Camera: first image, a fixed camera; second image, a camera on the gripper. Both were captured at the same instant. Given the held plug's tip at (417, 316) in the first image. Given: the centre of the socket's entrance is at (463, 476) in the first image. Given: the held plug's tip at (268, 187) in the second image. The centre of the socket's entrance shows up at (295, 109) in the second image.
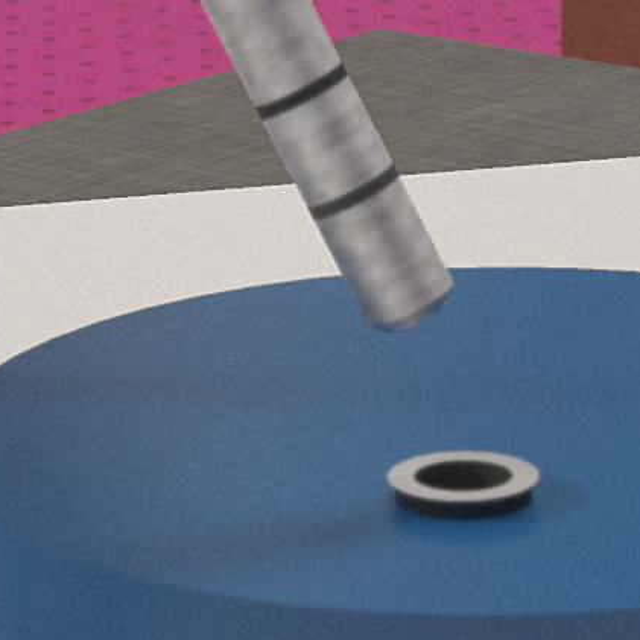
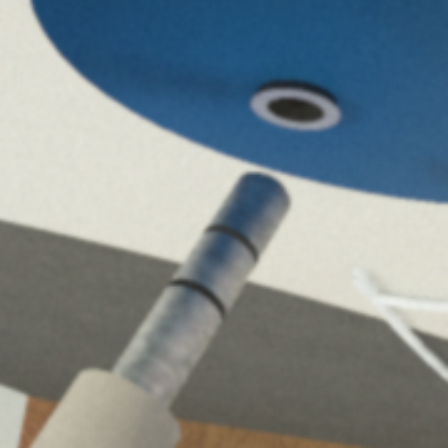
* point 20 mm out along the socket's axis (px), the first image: (461, 186)
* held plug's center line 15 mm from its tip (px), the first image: (314, 117)
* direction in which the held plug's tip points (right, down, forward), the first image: [0.47, 0.86, 0.19]
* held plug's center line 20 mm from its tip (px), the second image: (180, 326)
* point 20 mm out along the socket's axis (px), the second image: (272, 276)
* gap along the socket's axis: 11 mm
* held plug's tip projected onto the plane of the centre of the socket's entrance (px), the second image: (280, 97)
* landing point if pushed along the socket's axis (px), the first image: (418, 471)

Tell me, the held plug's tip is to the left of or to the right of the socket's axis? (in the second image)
left

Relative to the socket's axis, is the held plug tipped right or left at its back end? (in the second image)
left

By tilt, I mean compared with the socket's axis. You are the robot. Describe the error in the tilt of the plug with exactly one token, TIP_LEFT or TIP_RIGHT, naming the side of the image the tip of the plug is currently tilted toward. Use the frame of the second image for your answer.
TIP_RIGHT

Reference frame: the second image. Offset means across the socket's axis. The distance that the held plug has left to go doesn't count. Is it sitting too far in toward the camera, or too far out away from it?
Too far in toward the camera

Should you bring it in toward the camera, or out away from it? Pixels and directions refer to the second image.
Out away from it

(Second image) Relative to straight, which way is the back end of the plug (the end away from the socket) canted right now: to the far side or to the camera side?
Camera side
